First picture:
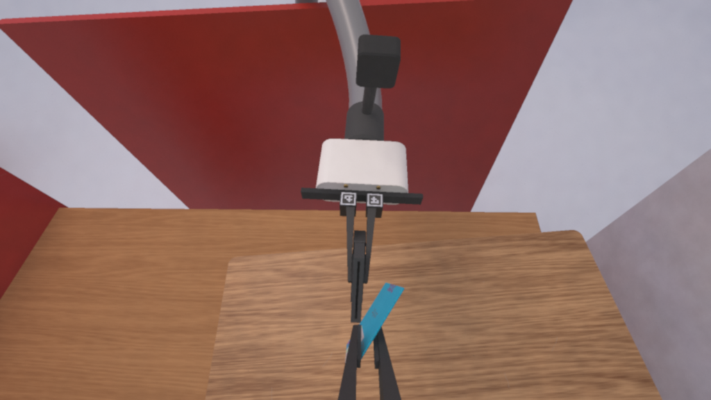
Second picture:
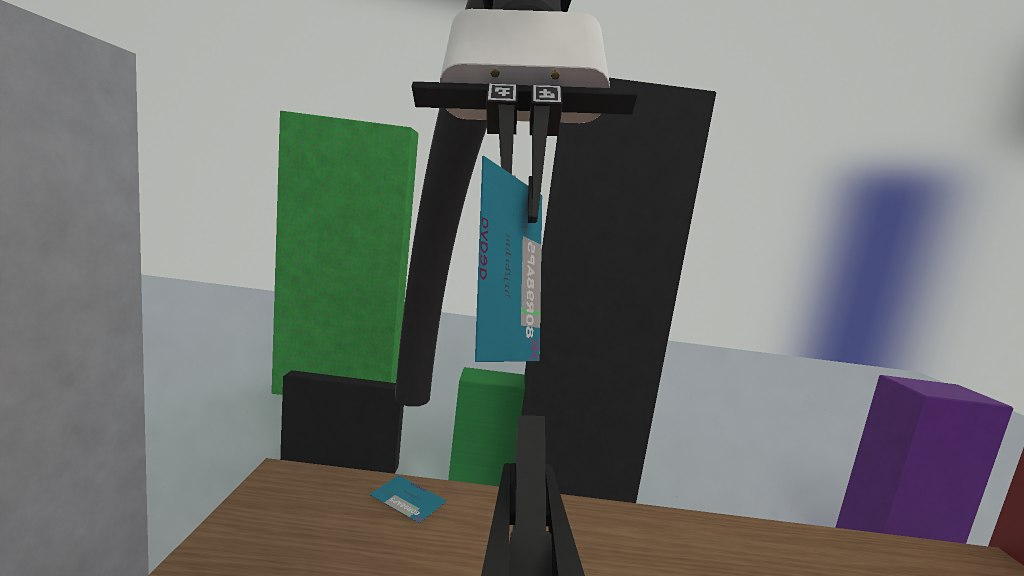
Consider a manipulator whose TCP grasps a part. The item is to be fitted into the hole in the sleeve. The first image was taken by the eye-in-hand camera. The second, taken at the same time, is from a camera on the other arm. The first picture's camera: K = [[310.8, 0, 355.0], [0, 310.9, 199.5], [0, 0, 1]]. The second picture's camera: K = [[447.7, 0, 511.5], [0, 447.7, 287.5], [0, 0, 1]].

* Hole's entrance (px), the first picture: (357, 291)
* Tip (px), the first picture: (367, 313)
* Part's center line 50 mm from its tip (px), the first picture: (370, 323)
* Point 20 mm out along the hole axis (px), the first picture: (356, 303)
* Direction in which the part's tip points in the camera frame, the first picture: [-0.01, 0.23, 0.97]
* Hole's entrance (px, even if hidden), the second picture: (527, 439)
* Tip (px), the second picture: (510, 361)
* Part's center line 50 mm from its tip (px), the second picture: (513, 251)
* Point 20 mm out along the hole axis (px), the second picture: (528, 392)
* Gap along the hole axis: 33.8 mm
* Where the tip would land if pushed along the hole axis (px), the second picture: (508, 438)
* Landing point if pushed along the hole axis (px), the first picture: (366, 290)
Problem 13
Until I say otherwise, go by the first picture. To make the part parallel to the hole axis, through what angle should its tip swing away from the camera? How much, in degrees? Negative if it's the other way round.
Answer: -26
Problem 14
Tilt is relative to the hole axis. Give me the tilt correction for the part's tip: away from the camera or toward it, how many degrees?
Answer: Toward the camera, 26°
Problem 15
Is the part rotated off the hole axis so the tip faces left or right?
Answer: Left
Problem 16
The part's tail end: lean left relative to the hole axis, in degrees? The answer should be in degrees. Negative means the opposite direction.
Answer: -2
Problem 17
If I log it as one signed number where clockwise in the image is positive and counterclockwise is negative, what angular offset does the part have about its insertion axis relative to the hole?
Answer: 31°
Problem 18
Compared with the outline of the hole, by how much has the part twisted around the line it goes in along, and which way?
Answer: Clockwise, 31°.
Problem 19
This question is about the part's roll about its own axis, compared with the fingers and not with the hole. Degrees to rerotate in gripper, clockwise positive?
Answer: -31°
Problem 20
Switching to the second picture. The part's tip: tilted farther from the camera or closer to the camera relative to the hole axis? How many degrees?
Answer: Farther, 26 degrees
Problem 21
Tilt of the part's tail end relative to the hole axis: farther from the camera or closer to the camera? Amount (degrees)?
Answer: Closer, 26 degrees
